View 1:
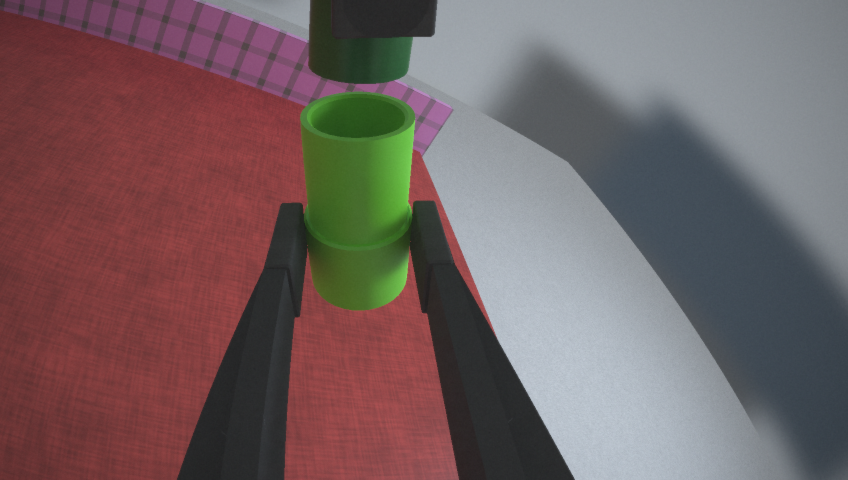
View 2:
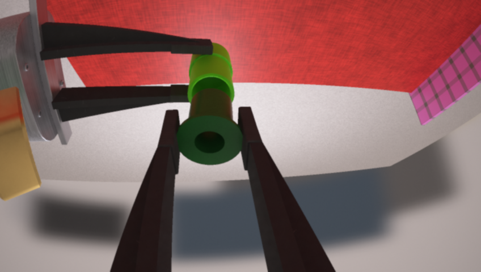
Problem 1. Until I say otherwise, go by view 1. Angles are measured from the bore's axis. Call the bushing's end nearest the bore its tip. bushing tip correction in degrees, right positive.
3
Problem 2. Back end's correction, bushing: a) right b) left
b
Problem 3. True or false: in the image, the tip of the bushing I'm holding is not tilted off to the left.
False
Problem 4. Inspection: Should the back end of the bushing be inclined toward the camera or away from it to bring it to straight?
The back end should be inclined 2° away from the camera.
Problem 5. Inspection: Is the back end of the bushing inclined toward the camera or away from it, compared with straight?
The back end is inclined 2° toward the camera.
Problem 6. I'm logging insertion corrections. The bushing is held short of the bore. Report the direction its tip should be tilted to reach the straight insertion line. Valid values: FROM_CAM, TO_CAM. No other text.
TO_CAM
